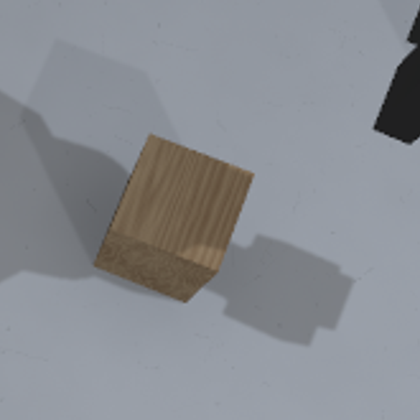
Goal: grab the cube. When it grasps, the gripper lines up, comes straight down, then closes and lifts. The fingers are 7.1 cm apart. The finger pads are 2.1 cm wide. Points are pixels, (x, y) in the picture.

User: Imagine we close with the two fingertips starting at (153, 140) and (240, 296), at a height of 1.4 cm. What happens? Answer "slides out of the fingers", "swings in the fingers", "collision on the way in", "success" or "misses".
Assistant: slides out of the fingers
